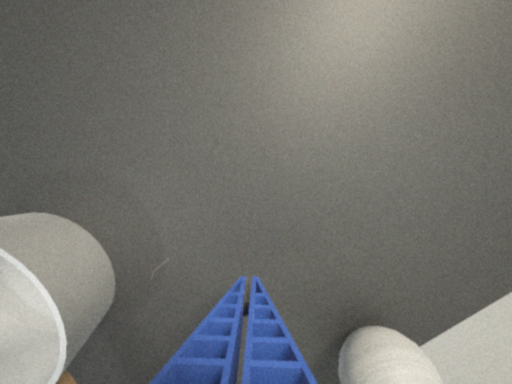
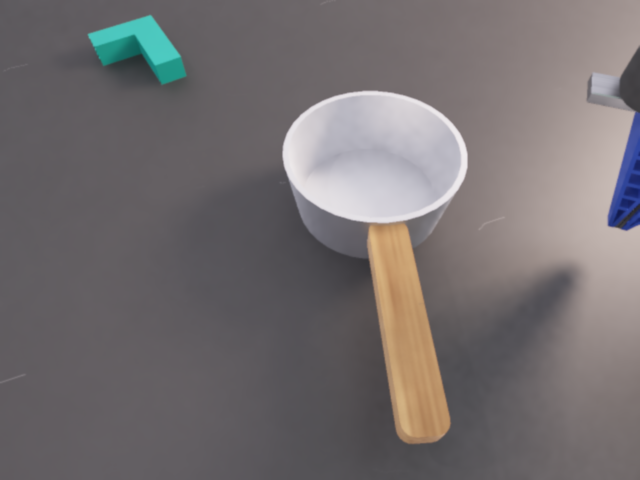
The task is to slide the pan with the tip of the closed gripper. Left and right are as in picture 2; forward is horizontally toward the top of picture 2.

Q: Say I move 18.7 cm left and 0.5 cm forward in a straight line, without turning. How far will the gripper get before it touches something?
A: About 9.1 cm
